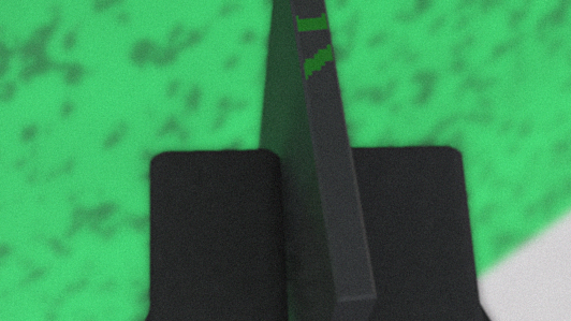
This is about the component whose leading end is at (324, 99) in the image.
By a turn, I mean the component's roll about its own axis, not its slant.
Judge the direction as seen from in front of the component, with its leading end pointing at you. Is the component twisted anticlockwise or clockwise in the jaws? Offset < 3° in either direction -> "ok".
anticlockwise
